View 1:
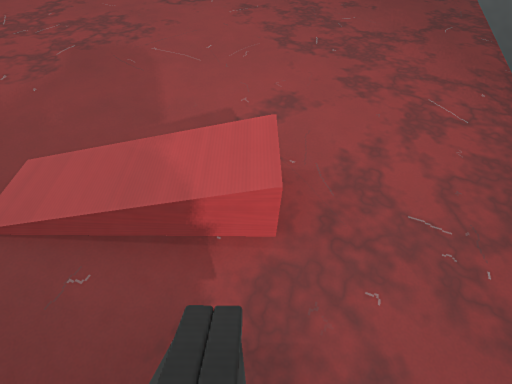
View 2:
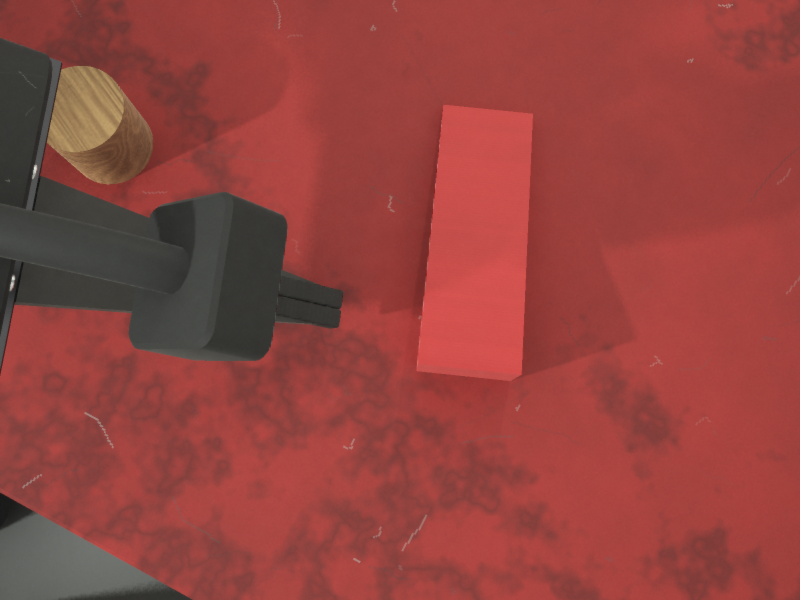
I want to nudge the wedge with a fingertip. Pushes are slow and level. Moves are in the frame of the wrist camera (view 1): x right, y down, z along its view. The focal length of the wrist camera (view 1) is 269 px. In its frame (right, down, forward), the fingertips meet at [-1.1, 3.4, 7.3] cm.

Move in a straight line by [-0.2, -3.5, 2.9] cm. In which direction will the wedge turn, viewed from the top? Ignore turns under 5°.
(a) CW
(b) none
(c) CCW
c
